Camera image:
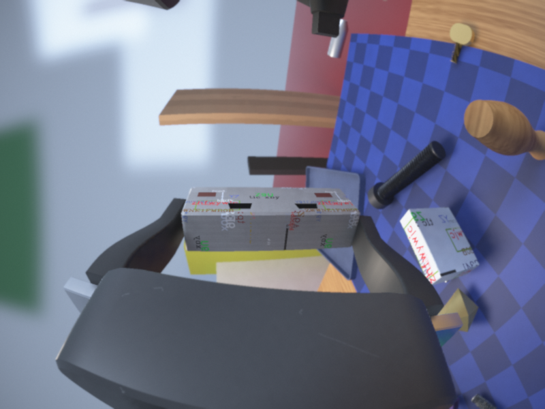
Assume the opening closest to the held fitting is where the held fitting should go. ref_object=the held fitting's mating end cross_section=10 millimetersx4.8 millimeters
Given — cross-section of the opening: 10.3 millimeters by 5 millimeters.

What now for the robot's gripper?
It's lined up and straight, so guide it straight in.

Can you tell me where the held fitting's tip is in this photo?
[326, 35]

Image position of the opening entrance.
[306, 205]

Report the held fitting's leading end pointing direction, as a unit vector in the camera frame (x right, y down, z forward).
[-0.06, 0.89, 0.46]

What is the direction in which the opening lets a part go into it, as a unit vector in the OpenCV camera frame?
[-0.07, 0.89, 0.45]

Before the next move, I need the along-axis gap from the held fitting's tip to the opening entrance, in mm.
70

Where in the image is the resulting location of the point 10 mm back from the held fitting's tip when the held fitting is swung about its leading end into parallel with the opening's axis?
[328, 10]

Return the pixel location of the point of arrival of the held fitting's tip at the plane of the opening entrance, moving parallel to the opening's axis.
[306, 205]

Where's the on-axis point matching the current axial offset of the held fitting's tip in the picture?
[326, 34]
